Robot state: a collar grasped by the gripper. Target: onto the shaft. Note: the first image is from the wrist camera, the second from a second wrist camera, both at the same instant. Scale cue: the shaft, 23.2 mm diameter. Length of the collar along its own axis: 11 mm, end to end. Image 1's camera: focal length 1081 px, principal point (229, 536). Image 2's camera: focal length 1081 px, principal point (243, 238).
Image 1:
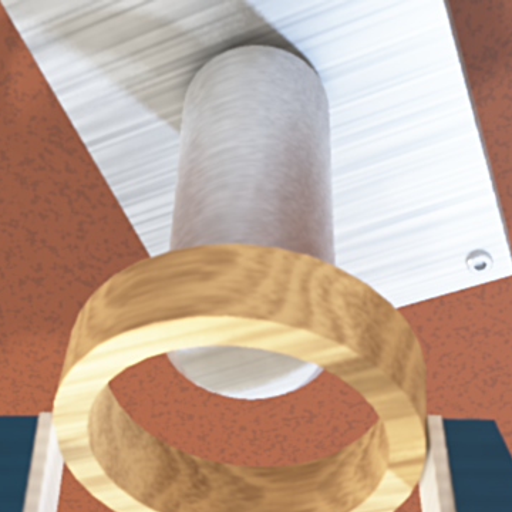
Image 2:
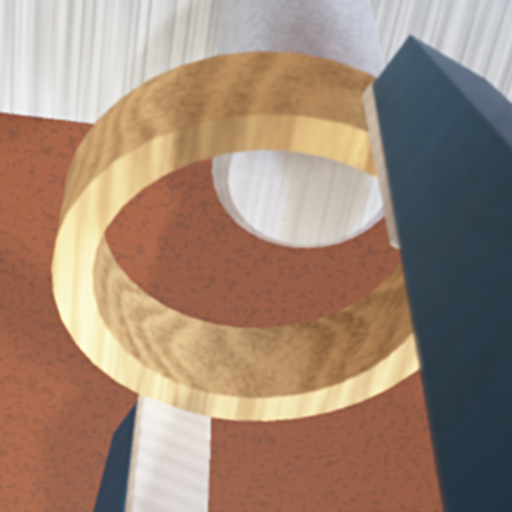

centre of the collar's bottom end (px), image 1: (246, 379)
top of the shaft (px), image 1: (249, 346)
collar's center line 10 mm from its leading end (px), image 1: (237, 446)
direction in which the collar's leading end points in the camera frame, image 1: [0.10, -0.83, 0.54]
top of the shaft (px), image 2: (310, 178)
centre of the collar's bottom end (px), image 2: (260, 218)
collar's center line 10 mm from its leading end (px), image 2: (263, 283)
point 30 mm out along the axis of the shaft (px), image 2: (326, 350)
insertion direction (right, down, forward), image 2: [0.00, -0.59, 0.81]
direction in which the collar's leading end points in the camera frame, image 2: [-0.02, -0.66, 0.75]
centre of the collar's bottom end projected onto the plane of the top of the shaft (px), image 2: (258, 153)
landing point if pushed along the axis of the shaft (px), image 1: (248, 305)
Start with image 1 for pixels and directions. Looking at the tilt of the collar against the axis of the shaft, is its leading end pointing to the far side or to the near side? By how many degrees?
near side, 3.6°
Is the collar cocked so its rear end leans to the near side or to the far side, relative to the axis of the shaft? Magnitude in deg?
far side, 3.6°
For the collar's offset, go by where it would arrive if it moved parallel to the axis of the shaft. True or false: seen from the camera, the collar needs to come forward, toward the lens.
False
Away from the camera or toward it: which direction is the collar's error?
Toward the camera.
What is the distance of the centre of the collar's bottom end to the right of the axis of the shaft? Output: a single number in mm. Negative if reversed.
0
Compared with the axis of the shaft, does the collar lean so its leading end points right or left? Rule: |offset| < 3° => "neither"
right
